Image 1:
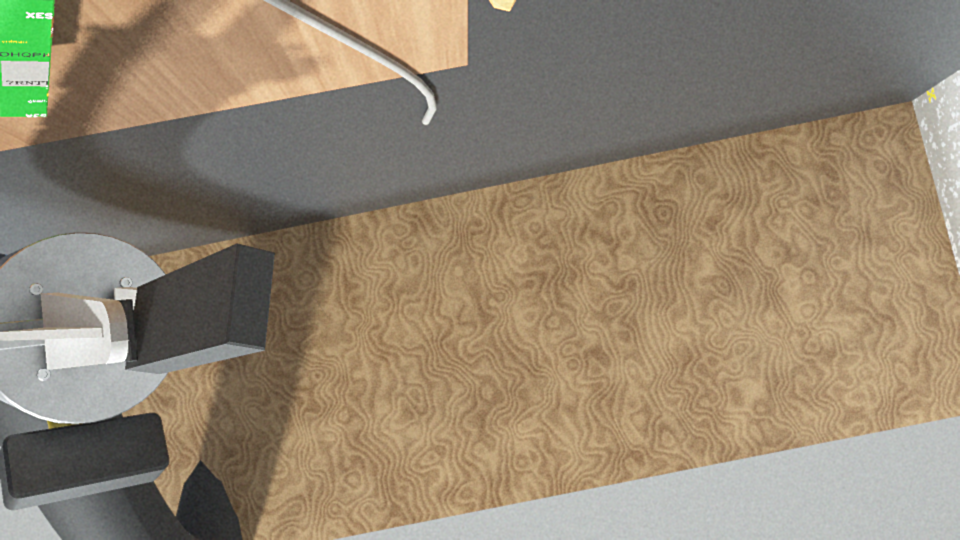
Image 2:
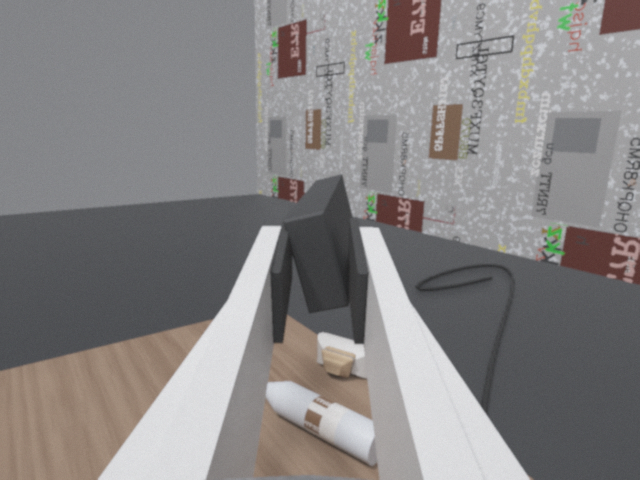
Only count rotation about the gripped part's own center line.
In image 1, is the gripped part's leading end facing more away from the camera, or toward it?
toward

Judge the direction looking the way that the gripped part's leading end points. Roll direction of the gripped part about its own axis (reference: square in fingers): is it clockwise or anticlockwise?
anticlockwise

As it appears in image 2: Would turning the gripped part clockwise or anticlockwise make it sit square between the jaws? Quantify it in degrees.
15° clockwise

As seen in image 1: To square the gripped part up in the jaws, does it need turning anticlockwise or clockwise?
anticlockwise

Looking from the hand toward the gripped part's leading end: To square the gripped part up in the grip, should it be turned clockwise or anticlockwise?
clockwise
